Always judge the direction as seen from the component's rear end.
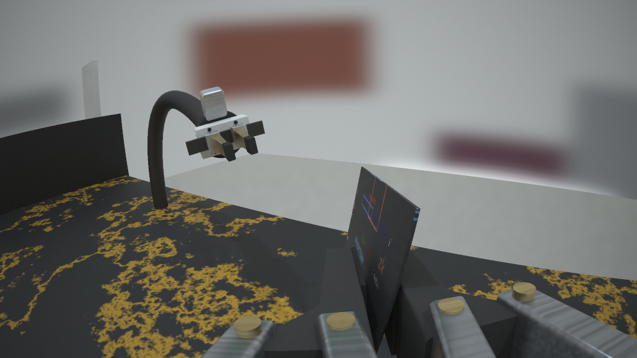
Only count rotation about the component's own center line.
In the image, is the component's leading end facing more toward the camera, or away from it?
Away

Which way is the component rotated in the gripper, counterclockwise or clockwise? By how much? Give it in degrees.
Clockwise, 15.1 deg
